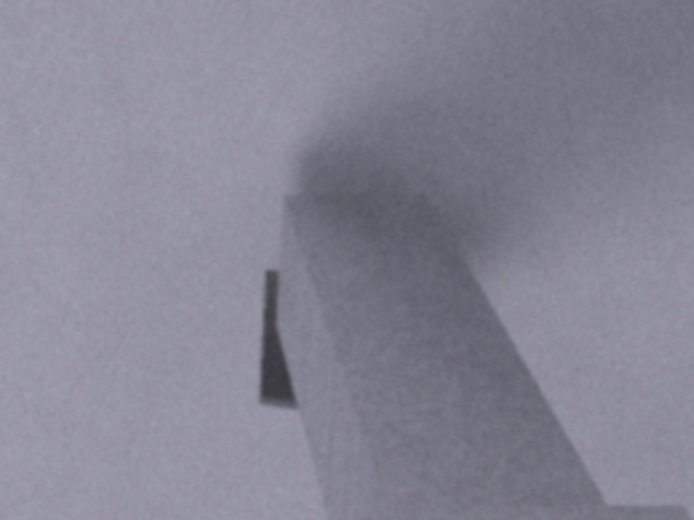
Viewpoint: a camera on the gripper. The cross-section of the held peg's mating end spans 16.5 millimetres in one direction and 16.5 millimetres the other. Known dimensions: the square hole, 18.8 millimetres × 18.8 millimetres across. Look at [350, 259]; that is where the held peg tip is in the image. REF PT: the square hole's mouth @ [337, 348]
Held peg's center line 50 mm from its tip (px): [449, 505]
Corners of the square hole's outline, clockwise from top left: [265, 269], [421, 288], [408, 426], [258, 404]
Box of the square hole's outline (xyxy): [258, 269, 421, 426]
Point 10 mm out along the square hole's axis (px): [324, 386]
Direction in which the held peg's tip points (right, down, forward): [0.00, -0.36, 0.93]
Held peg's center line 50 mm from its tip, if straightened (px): [270, 485]
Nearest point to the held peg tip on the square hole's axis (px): [331, 366]
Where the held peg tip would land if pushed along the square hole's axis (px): [355, 243]
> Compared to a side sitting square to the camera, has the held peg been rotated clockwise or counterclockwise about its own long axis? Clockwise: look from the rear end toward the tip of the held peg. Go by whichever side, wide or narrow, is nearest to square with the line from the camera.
Clockwise
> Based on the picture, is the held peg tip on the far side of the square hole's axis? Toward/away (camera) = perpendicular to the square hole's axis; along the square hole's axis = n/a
No
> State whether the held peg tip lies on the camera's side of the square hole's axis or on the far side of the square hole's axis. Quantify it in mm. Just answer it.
Camera's side, 14.2 mm
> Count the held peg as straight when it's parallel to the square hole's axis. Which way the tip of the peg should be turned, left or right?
It should be turned to the right.
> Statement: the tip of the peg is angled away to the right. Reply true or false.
false
